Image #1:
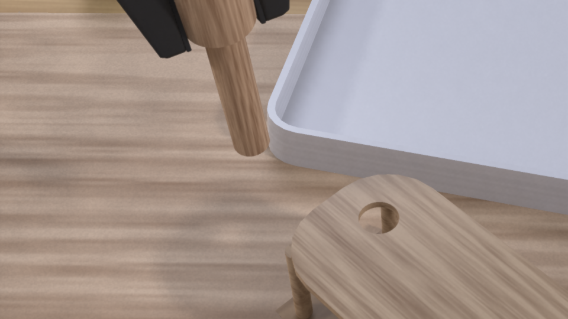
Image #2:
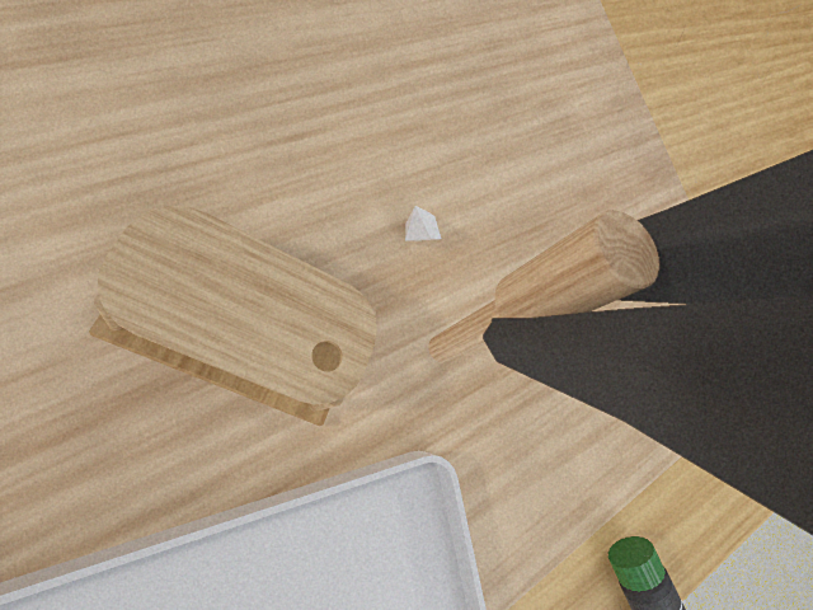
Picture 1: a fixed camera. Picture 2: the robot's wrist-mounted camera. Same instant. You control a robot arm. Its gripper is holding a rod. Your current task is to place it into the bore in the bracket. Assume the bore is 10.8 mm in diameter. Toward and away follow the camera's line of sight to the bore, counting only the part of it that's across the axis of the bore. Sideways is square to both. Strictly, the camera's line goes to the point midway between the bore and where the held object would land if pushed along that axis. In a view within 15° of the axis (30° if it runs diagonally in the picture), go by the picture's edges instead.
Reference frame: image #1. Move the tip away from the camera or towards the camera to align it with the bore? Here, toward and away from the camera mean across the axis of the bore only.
towards
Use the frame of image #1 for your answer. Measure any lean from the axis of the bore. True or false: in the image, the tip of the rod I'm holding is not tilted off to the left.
True
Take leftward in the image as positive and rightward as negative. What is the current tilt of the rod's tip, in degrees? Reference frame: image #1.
-2.2°
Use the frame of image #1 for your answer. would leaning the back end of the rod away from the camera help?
yes
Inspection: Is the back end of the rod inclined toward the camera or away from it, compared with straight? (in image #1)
The back end is inclined 3.9° toward the camera.
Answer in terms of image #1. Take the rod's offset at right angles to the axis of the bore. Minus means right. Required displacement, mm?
-30.8 mm
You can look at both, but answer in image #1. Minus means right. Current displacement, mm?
30.8 mm
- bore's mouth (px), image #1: (378, 217)
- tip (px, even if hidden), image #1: (251, 143)
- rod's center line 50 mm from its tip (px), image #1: (216, 8)
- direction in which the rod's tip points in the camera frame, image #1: [0.14, 0.60, 0.79]
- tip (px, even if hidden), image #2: (440, 349)
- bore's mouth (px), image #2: (327, 356)
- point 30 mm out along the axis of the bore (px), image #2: (354, 338)
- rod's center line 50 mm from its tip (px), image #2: (532, 299)
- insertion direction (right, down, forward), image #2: [-0.41, 0.26, 0.87]
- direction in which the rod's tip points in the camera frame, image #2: [-0.40, 0.33, 0.85]
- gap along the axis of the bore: 15.2 mm
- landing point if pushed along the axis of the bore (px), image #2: (421, 356)
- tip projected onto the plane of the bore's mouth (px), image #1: (258, 179)
